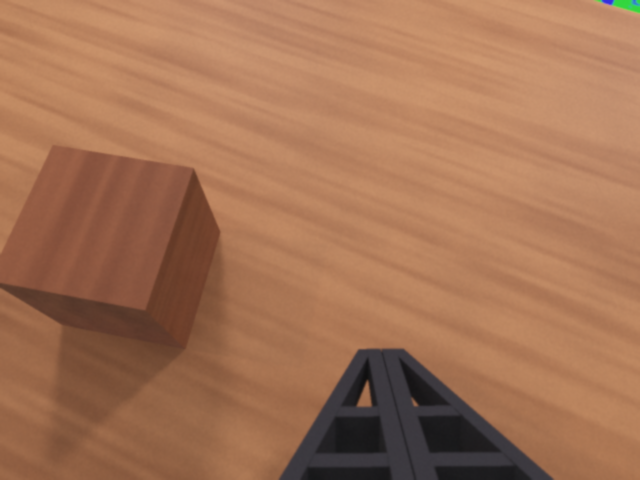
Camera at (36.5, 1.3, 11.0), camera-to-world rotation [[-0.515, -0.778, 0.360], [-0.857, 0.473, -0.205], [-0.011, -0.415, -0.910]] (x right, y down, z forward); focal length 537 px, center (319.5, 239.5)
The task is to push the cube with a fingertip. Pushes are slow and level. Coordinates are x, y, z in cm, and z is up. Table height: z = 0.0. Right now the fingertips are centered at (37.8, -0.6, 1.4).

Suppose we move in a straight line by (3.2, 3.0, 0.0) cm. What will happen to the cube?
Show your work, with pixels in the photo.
The push goes from (380, 359) to (154, 298).
In the photo, it goes mostly left.
The center of mass is at (122, 252).
The push's line passes below the center of mass.
Pushing left, below the center of mass, turns it clockwise.
Answer: It slides, and turns clockwise by about 20° (seen from above).

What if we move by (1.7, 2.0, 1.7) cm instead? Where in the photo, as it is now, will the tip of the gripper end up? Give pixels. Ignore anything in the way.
(223, 309)

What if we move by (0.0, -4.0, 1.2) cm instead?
(577, 226)

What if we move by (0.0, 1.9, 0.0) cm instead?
(290, 415)

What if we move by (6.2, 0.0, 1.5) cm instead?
(212, 71)

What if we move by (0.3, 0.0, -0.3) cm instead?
(369, 346)

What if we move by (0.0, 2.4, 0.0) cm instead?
(261, 433)
